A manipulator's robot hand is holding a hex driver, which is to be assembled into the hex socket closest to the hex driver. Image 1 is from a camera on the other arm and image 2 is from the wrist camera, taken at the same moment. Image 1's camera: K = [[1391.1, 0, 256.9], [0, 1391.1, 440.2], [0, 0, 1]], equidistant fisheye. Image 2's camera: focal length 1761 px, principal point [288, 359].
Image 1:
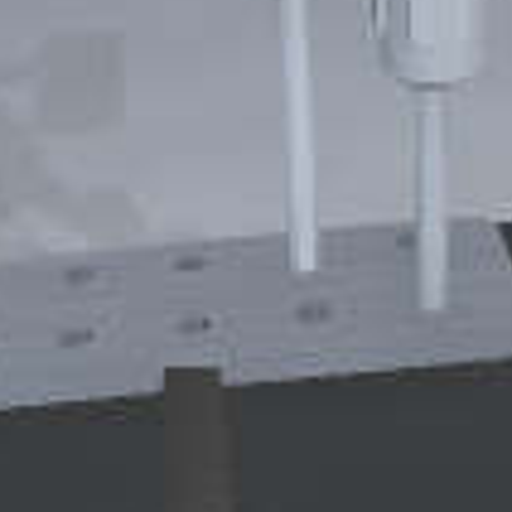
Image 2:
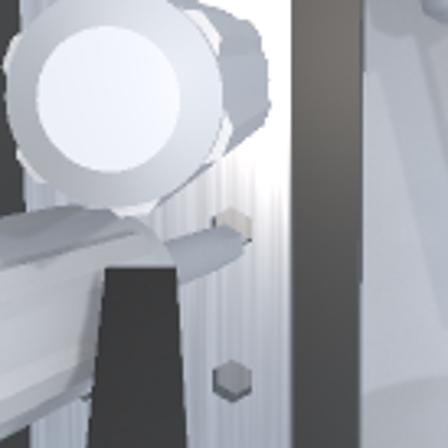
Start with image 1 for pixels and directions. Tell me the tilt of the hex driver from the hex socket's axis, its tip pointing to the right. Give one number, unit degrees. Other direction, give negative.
-1
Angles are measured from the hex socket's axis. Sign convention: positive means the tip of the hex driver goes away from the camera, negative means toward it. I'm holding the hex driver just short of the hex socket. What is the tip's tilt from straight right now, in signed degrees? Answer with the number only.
-9
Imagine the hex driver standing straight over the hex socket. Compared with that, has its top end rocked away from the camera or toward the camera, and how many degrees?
Away from the camera, 9 degrees.
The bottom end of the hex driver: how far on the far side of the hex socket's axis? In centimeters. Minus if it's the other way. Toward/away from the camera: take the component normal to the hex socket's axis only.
-0.01
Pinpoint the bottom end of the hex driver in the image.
[305, 268]
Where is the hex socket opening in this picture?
[313, 313]
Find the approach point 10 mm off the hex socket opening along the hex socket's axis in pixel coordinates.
[310, 267]
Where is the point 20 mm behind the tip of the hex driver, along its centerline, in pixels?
[300, 162]
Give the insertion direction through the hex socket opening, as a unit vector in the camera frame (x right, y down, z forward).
[0.07, 0.76, 0.64]
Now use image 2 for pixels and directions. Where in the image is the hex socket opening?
[231, 229]
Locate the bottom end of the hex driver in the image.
[225, 244]
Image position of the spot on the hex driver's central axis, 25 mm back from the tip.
[177, 261]
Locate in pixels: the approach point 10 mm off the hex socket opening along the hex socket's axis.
[225, 237]
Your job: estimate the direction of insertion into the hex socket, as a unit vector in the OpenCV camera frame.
[0.05, -0.18, 0.98]
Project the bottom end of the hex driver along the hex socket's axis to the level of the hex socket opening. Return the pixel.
[231, 236]
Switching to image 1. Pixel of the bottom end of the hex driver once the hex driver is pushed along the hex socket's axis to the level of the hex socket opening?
[308, 314]
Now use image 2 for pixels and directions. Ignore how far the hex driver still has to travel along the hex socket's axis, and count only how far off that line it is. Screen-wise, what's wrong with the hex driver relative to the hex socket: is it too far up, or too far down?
It's too far down on the screen.
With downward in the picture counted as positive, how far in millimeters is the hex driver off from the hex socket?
+1.0 mm
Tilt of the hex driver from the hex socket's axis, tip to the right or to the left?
Right
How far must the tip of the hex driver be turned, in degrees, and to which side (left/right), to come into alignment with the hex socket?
9 degrees, left
